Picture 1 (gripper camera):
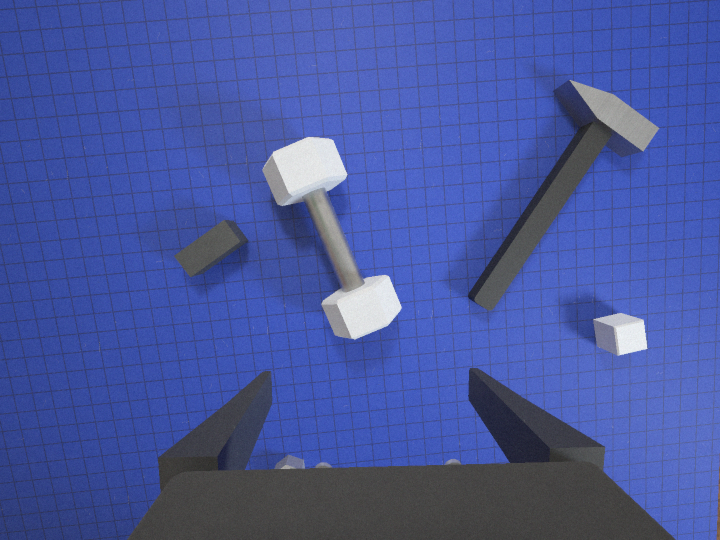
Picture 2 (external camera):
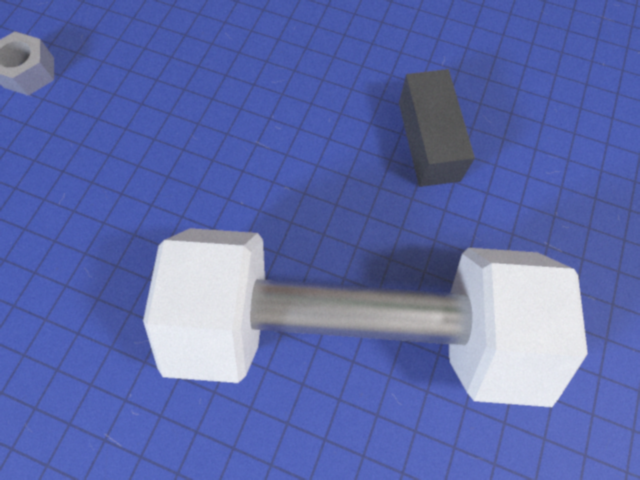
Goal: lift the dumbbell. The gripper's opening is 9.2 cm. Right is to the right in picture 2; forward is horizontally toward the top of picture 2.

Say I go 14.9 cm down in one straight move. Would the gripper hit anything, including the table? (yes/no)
no
